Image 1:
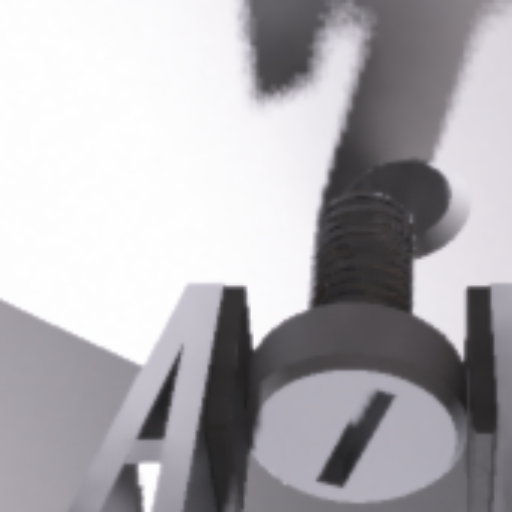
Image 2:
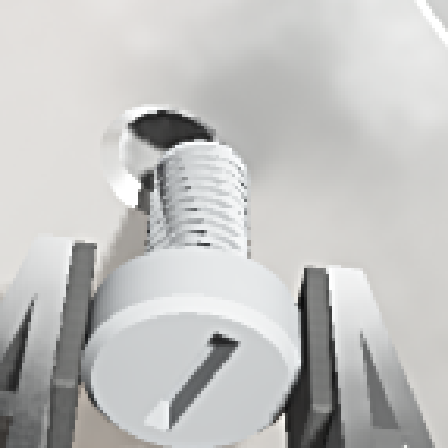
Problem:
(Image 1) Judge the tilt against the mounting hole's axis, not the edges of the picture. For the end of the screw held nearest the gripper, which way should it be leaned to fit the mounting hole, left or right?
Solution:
right

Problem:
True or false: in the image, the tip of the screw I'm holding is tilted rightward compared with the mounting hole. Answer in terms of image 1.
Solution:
True

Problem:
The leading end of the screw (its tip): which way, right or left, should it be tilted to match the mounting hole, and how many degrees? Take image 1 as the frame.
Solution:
Left, 10°

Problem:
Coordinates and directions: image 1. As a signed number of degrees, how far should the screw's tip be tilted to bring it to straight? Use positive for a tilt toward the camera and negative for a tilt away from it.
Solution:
+5°

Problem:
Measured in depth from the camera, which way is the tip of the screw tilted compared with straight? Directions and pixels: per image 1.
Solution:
Away from the camera

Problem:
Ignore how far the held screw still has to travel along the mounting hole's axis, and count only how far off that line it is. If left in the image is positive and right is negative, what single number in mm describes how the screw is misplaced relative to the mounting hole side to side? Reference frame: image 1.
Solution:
+4.8 mm

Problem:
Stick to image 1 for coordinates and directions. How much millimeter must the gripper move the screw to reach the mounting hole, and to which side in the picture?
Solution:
4.8 mm to the right

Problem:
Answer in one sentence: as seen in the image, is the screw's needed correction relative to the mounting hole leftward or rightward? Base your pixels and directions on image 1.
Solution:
Its needed correction is rightward.
